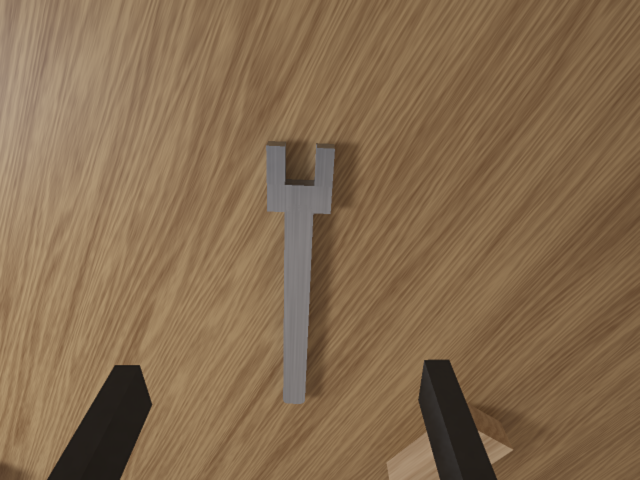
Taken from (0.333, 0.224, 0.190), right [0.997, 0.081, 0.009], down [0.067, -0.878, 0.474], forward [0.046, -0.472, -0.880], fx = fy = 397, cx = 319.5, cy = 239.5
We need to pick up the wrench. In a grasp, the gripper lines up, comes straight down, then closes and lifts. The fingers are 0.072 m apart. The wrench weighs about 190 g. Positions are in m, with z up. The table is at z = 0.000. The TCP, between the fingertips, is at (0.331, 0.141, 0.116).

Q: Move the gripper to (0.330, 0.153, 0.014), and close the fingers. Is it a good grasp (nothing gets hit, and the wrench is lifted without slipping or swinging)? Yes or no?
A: No

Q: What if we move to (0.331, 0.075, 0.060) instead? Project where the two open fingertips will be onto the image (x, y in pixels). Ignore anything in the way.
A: (210, 390) and (364, 387)

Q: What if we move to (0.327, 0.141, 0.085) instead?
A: (170, 310) and (388, 306)

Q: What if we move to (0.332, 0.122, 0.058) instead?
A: (206, 306) and (380, 303)

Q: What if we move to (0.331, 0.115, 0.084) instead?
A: (188, 366) and (385, 363)
